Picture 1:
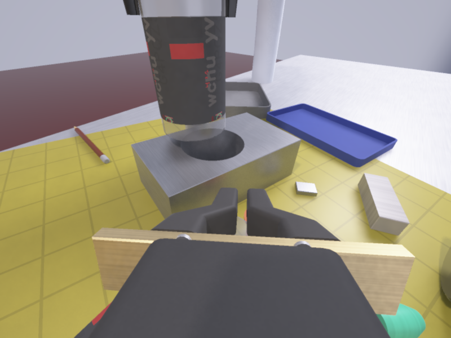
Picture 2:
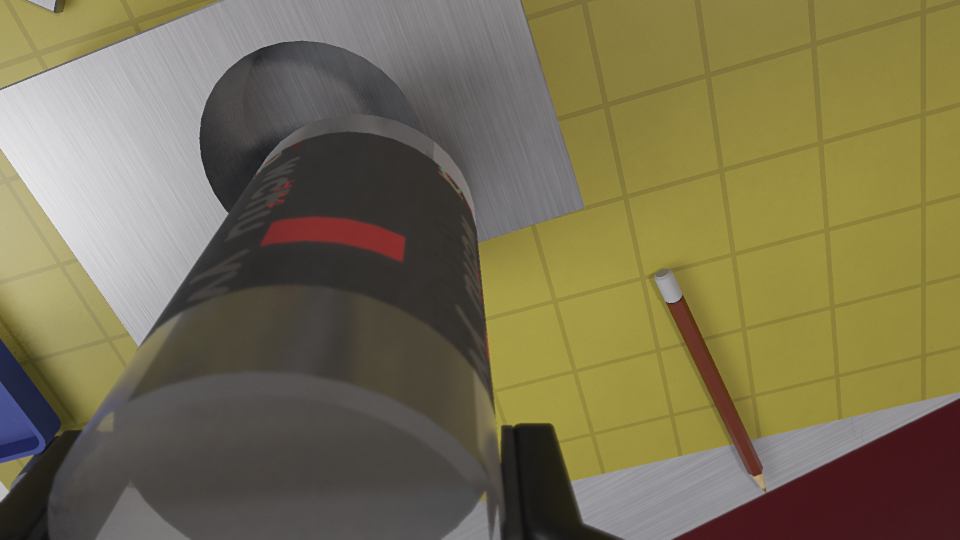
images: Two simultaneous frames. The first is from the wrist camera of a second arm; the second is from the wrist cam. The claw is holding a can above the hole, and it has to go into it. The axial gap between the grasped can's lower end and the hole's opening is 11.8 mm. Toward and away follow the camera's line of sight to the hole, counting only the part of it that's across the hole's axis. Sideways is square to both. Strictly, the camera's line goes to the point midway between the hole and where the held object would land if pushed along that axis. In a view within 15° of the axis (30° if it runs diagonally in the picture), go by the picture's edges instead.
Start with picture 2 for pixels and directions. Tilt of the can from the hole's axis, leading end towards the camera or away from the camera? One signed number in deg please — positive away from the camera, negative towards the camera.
-0.1
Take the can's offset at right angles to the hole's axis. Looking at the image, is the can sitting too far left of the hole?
No
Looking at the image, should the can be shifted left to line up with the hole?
Yes
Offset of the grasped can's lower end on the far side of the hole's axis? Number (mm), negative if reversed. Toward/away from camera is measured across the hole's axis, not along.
7
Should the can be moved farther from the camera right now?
No
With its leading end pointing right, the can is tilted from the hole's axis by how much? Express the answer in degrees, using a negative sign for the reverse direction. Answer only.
-2.1
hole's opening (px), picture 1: (212, 142)
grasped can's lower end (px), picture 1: (195, 127)
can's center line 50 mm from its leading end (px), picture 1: (190, 77)
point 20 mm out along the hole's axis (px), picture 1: (212, 125)
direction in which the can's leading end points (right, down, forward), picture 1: [0.01, 0.80, 0.60]
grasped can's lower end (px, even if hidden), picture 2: (364, 221)
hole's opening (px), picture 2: (314, 157)
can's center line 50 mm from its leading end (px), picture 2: (343, 311)
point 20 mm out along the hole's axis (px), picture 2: (299, 180)
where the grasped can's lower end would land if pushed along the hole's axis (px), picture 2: (369, 206)
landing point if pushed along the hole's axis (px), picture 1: (195, 137)
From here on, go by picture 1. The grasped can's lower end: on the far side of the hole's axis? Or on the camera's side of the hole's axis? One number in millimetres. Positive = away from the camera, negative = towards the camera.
12
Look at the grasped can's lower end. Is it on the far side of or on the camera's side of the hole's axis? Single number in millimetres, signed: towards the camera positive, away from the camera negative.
-12
